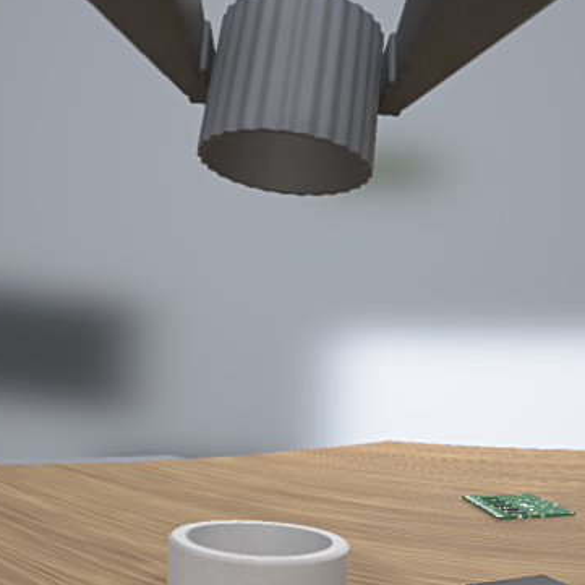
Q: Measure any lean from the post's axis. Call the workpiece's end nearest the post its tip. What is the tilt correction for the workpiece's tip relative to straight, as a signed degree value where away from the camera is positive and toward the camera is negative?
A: +5.0°
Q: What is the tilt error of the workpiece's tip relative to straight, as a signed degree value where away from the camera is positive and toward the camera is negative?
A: -5.0°
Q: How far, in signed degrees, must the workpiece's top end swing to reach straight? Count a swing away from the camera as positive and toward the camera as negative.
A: -5.0°
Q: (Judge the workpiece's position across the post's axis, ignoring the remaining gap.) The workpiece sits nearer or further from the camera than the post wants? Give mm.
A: Further, 12.4 mm.
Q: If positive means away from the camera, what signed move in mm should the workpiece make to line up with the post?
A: -12.4 mm
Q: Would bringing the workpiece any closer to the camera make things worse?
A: No
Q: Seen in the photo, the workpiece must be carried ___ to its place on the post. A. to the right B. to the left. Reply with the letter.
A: B
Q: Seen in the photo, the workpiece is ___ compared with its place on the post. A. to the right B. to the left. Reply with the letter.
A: A
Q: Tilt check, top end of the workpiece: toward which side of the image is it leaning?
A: Right
